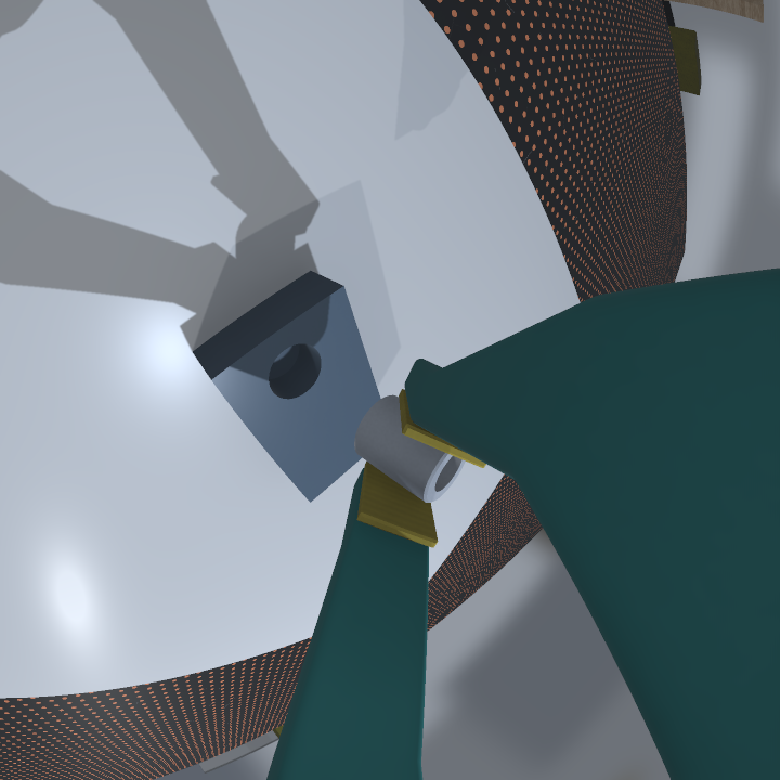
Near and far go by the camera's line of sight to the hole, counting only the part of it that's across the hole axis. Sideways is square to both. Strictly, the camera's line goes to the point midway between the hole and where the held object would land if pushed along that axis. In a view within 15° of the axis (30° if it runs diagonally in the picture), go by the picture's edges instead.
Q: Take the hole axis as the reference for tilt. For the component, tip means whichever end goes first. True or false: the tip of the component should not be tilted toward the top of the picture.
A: False
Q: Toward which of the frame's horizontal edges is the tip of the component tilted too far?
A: Toward the bottom edge
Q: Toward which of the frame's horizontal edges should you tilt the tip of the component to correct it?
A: Toward the top edge
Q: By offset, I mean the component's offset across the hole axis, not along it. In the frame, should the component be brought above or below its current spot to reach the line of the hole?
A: Below
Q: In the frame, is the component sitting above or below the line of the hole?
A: Above
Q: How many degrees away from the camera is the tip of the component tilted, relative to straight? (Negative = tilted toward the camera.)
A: -4.3°
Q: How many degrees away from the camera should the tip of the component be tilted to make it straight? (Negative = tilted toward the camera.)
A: 4.3°
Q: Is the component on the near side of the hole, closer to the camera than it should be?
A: No
